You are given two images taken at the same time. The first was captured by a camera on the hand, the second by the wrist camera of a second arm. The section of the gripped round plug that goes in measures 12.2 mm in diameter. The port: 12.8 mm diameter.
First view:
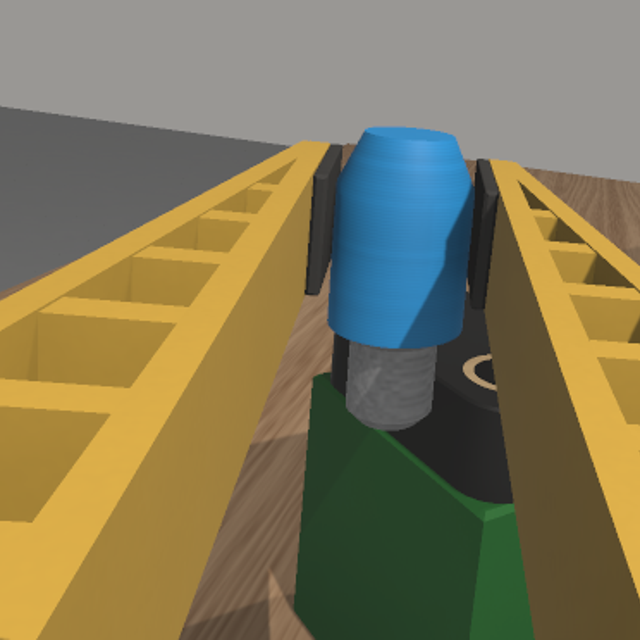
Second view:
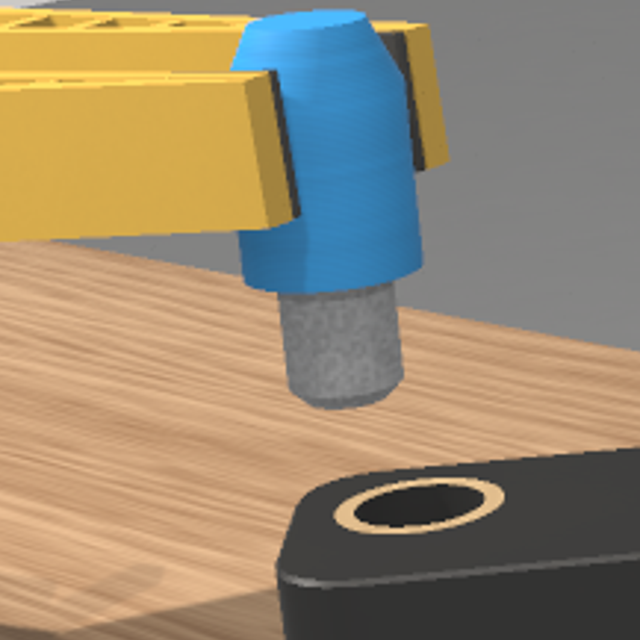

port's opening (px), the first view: [510, 373]
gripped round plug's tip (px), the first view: [387, 416]
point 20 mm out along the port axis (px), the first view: [524, 262]
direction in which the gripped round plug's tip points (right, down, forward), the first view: [-0.10, 0.98, 0.18]
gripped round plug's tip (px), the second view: [348, 398]
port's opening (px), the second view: [419, 505]
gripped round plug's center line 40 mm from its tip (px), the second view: [306, 27]
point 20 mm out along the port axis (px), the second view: [396, 309]
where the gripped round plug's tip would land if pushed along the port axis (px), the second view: [351, 421]
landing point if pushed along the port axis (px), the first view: [386, 433]
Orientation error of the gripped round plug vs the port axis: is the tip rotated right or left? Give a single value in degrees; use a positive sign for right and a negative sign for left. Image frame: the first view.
1
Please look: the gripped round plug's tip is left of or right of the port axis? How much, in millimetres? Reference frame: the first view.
left, 18 mm
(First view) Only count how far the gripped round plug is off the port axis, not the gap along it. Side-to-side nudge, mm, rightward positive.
18 mm
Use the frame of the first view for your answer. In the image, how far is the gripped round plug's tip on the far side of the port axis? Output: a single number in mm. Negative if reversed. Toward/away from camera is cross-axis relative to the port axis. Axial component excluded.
-27
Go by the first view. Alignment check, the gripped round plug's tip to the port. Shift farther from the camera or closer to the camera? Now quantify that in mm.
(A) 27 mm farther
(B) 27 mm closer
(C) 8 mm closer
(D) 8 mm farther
A
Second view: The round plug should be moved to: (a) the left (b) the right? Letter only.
b
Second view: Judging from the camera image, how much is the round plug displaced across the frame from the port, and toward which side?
6 mm toward the left
